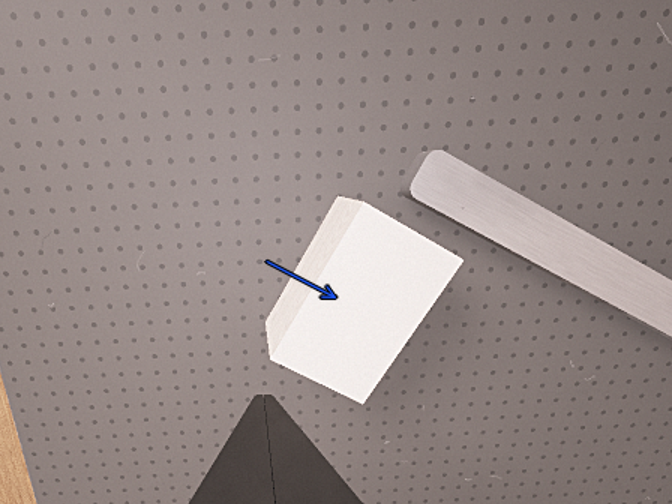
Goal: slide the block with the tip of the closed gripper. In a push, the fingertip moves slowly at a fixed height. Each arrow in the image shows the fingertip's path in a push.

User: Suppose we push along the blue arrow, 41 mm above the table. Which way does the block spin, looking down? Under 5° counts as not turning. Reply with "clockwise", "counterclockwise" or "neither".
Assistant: neither
